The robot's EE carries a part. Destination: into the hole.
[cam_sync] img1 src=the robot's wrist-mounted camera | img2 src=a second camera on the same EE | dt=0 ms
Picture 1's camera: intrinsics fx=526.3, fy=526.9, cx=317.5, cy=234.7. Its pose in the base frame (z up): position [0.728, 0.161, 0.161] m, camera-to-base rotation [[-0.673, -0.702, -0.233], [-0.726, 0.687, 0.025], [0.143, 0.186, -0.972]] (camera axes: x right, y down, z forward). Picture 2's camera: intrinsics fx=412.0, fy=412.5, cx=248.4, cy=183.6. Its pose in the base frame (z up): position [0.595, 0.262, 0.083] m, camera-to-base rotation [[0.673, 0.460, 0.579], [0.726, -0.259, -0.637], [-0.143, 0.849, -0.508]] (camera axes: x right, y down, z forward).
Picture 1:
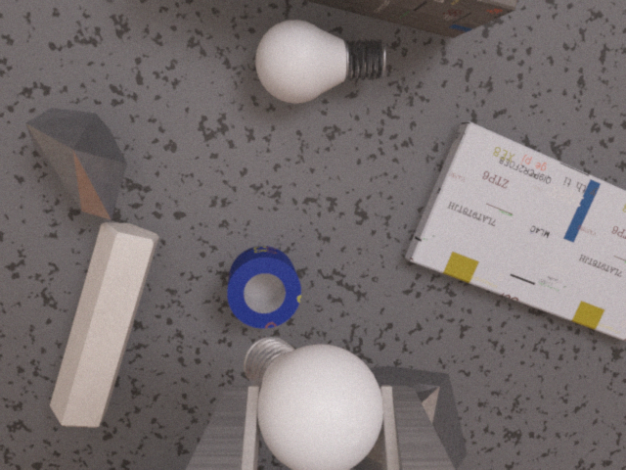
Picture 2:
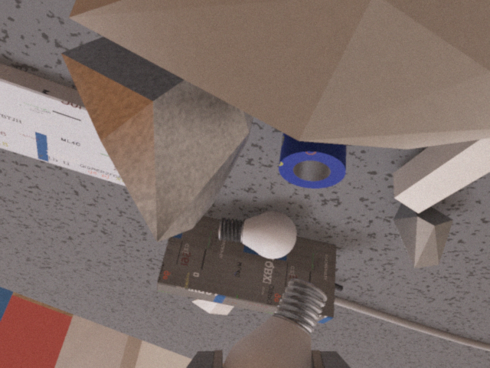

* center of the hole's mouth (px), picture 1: (264, 293)
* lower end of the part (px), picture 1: (266, 360)
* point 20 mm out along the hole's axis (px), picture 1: (268, 315)
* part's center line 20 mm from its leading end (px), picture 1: (305, 394)
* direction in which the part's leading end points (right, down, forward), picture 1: [-0.47, -0.13, 0.87]
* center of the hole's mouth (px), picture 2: (311, 171)
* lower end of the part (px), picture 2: (308, 288)
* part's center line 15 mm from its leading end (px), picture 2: (285, 338)
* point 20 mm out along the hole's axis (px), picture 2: (307, 223)
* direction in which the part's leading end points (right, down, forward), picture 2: [0.47, -0.77, 0.42]
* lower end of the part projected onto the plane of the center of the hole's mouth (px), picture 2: (317, 166)
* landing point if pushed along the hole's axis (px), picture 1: (260, 303)

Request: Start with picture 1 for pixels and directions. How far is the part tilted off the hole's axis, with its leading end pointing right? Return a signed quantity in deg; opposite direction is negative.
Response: -20

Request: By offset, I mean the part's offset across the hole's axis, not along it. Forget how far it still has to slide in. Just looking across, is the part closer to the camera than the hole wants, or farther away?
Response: farther away

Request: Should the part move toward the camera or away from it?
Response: toward
